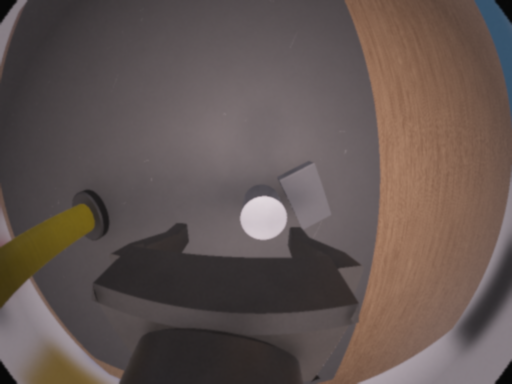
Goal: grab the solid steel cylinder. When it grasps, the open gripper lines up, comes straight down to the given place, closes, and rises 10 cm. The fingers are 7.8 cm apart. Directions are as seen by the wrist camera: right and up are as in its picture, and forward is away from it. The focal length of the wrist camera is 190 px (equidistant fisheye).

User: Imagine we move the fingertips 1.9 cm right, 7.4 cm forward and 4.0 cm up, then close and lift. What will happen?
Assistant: It slips out as the fingers close.

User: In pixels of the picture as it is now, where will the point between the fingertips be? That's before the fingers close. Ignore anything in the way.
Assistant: (260, 186)

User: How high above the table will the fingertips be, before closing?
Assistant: 2.8 cm

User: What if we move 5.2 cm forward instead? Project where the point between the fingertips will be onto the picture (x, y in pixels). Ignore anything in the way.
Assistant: (242, 224)

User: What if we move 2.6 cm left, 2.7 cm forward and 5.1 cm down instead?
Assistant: (214, 279)

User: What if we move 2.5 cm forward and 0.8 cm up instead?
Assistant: (240, 220)

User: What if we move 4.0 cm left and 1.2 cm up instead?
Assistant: (186, 220)
